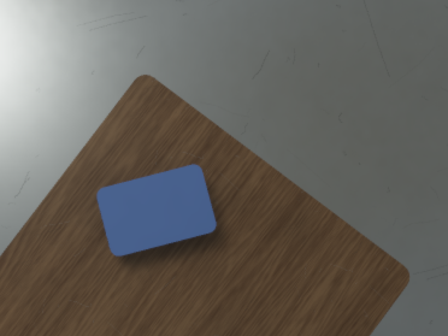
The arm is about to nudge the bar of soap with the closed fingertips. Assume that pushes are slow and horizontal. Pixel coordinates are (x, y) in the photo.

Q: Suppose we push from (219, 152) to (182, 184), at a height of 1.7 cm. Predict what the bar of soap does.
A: It slides along with almost no turn.
